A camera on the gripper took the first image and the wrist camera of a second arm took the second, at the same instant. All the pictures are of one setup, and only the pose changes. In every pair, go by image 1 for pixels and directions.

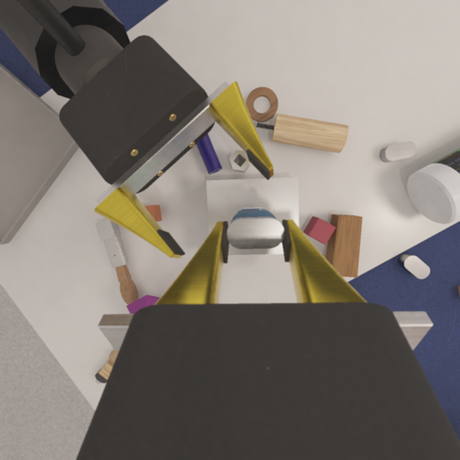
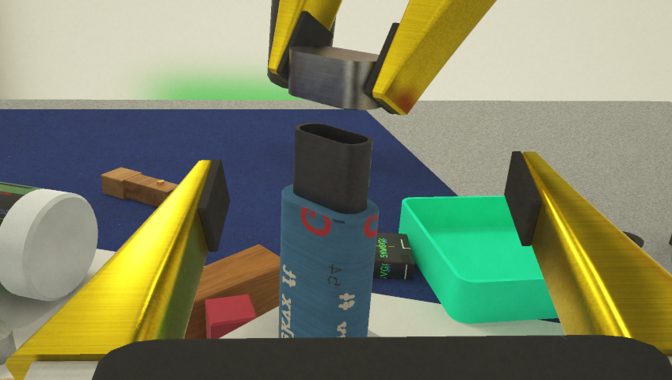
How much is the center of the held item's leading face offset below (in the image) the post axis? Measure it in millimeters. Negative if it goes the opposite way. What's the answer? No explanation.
0.0

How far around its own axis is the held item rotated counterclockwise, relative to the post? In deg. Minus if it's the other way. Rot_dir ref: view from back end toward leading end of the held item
0

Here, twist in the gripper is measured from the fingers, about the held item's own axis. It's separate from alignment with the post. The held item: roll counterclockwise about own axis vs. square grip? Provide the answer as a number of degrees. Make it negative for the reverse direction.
0

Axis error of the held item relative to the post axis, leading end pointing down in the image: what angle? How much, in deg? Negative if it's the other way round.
0

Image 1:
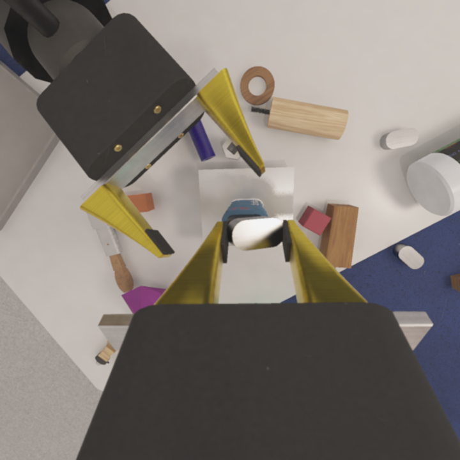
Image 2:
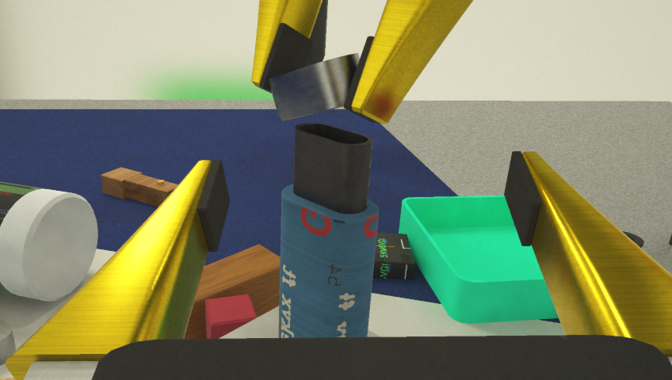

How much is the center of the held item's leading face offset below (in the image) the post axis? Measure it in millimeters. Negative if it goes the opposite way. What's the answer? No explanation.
-0.4

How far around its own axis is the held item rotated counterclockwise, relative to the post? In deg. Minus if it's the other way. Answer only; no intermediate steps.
0

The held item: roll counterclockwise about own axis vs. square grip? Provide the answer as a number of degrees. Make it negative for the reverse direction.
1

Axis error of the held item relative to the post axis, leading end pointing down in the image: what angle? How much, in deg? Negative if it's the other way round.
4

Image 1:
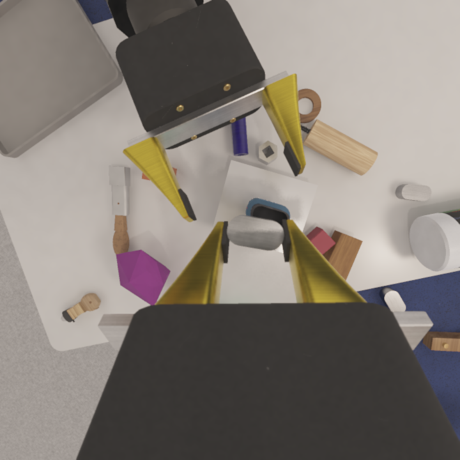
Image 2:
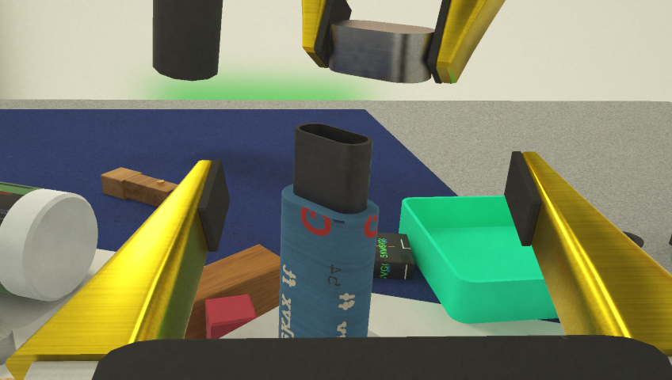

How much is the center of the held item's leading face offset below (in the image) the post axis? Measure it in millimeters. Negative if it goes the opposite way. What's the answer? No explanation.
7.1

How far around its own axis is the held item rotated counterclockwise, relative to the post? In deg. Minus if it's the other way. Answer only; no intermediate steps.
7

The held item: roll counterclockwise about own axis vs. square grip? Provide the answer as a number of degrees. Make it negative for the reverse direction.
-11

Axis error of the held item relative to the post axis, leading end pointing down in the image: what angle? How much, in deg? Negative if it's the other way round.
2

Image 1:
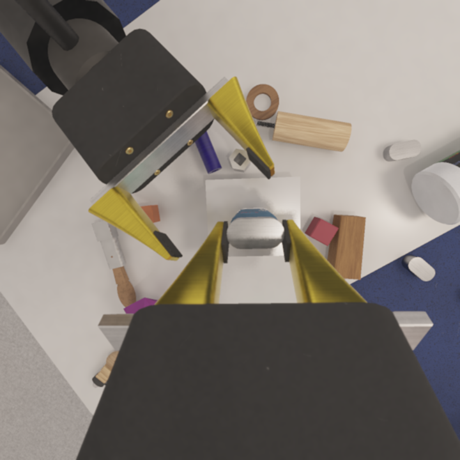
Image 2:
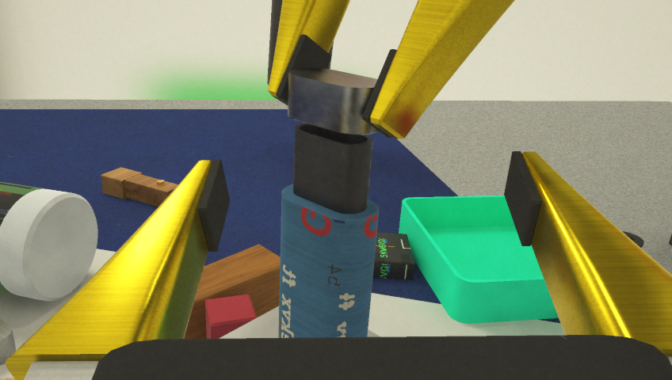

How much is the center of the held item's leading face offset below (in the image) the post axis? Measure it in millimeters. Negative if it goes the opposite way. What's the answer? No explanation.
0.0

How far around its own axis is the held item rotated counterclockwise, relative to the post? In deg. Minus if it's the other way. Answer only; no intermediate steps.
0

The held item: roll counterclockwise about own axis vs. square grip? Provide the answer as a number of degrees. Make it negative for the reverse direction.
0

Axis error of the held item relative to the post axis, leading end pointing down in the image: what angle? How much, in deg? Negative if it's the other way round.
0

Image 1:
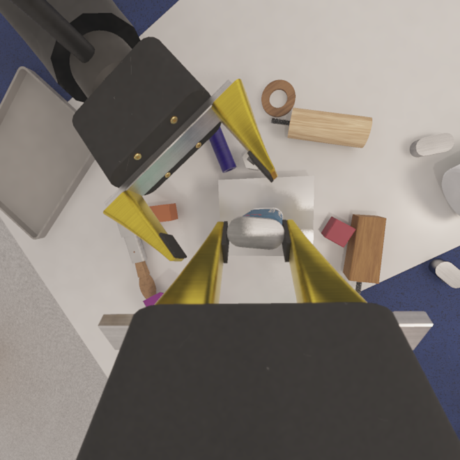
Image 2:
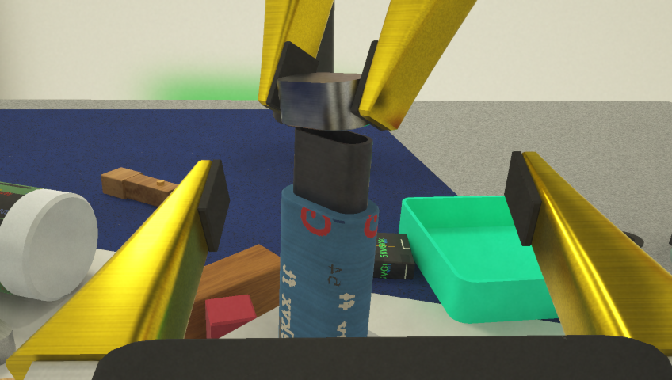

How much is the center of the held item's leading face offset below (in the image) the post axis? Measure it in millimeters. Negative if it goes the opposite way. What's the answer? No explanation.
-2.7

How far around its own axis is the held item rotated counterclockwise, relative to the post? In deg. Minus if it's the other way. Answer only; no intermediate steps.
-6

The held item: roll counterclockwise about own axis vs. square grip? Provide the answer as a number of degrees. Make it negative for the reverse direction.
-7

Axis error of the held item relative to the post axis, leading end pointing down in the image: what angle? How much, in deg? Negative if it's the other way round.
3

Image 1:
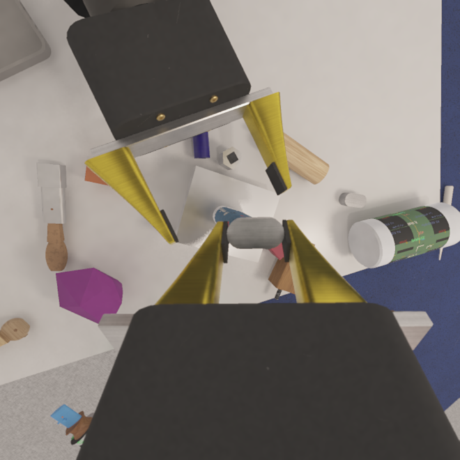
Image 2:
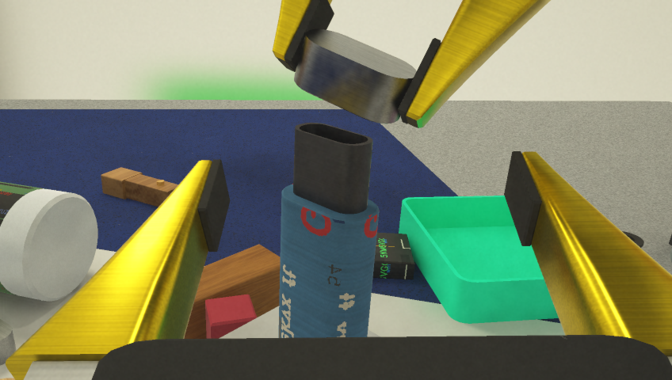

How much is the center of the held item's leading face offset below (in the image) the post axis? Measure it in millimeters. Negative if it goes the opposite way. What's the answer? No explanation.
-7.8

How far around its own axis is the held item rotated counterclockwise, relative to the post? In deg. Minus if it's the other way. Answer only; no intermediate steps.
19

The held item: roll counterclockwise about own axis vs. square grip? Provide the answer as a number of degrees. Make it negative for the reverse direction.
0

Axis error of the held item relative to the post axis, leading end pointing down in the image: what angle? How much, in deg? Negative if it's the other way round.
4
